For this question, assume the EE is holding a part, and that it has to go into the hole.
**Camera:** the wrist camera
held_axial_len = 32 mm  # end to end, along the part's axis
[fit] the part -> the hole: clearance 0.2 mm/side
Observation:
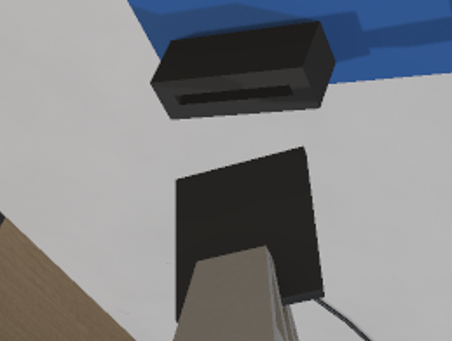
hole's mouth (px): (232, 95)
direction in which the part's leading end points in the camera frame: [0.03, -0.76, 0.65]
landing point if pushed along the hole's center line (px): (263, 106)
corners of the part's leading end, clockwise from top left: (175, 178), (303, 145), (306, 153), (179, 186)
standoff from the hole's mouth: 15 mm
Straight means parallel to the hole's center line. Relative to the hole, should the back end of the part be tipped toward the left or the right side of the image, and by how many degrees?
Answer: Toward the left side, 17 degrees
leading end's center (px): (239, 166)
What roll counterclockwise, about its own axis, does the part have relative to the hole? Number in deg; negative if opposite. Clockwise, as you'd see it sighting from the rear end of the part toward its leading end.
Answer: -4
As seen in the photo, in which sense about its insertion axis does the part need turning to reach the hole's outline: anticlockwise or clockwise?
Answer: anticlockwise
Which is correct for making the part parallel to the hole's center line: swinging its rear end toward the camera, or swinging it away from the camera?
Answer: away
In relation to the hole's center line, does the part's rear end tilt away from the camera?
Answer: no
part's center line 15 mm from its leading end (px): (243, 228)
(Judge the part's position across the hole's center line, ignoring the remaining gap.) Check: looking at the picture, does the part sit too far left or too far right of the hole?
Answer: Too far right
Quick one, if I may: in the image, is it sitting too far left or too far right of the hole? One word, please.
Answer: right
